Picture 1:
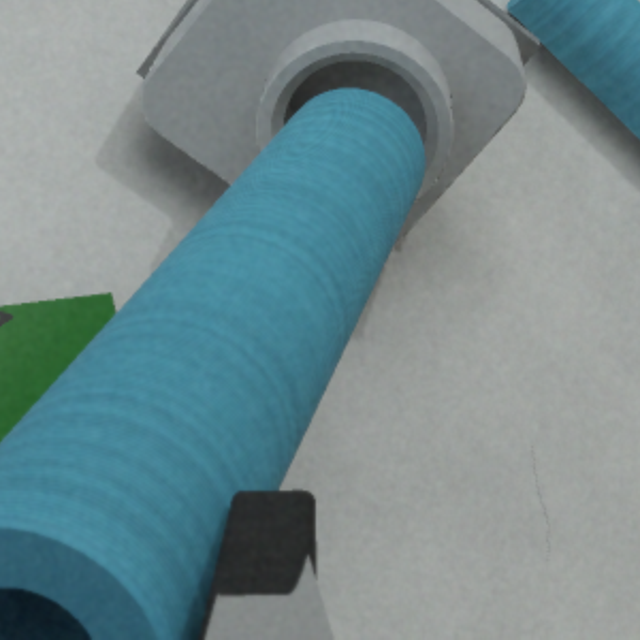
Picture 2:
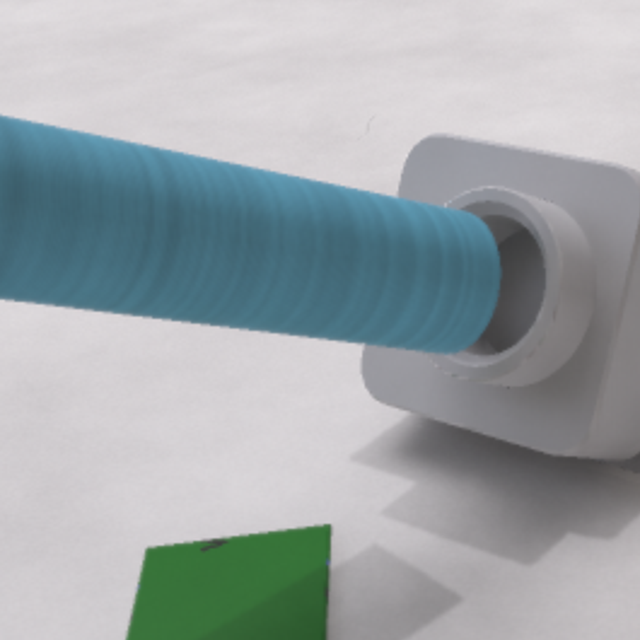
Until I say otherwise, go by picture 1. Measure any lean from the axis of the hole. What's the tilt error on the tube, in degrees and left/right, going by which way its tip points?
10° right
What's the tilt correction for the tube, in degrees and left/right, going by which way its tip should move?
10° left
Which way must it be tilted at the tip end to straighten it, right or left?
left
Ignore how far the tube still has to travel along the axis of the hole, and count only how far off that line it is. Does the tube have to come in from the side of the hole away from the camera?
Yes
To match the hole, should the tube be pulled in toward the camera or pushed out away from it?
Pulled in
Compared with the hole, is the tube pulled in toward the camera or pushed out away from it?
Pushed out
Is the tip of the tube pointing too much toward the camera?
No
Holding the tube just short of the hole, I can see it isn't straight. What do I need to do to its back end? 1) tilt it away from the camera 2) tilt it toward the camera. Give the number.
1
